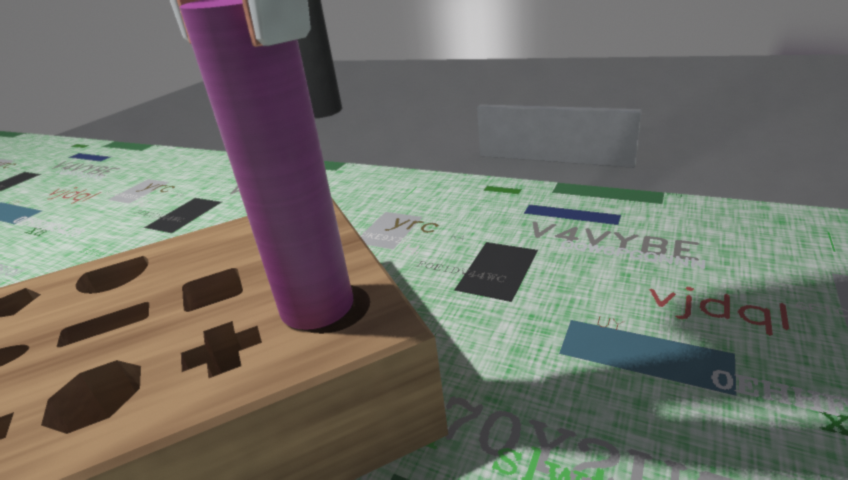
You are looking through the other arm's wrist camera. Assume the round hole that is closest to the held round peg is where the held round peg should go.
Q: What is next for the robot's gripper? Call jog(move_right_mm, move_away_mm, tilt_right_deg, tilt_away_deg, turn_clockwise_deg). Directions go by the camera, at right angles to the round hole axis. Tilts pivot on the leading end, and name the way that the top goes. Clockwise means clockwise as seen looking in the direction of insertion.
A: jog(5.0, -2.6, -1, 1, 0)
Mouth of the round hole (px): (332, 307)
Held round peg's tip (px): (316, 304)
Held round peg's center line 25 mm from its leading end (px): (301, 246)
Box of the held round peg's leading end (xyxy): [279, 281, 353, 329]
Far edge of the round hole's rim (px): (326, 286)
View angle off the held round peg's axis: 53°
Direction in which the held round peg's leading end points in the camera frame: [0.09, 0.84, 0.53]
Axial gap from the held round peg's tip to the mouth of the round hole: 1.6 mm
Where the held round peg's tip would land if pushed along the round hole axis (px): (317, 307)
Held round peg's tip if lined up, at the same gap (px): (331, 304)
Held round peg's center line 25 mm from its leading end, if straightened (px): (299, 245)
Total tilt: 1°
